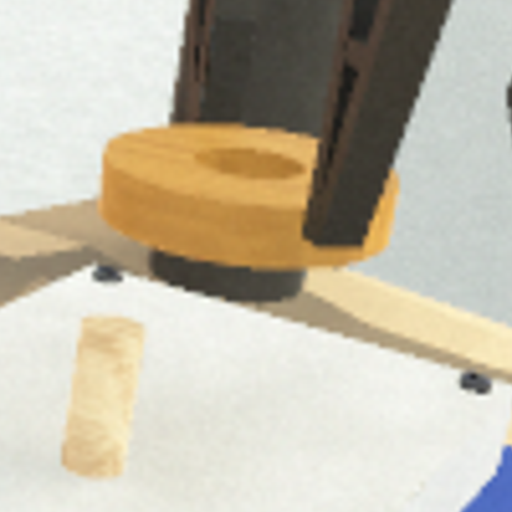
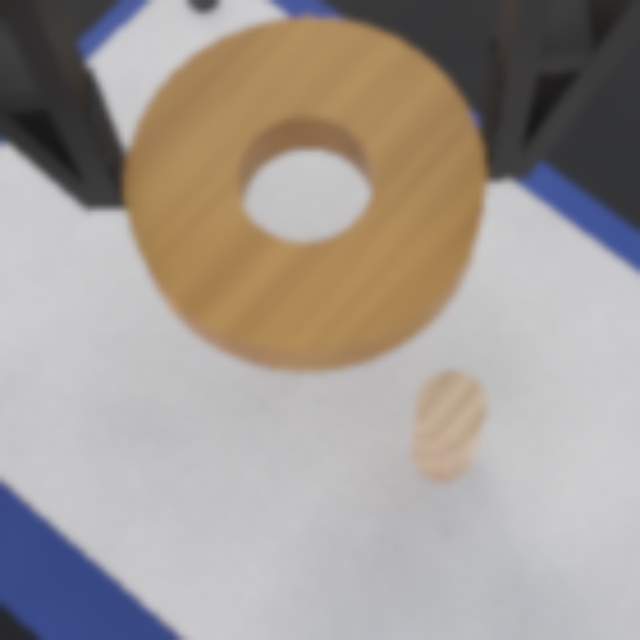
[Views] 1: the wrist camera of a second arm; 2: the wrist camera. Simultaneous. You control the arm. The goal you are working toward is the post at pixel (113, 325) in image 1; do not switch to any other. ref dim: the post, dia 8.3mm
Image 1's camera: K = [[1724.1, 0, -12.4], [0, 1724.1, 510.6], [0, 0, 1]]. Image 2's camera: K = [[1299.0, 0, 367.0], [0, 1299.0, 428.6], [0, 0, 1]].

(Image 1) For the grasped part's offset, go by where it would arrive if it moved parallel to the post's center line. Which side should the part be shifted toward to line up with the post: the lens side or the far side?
the lens side
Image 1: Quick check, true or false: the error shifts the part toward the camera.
False
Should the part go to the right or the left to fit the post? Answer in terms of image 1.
It should go to the left.
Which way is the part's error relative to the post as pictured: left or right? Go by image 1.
Right
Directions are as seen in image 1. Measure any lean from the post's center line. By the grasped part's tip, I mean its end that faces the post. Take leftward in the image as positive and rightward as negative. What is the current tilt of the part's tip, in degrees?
-2°
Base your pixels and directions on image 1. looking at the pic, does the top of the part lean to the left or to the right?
left
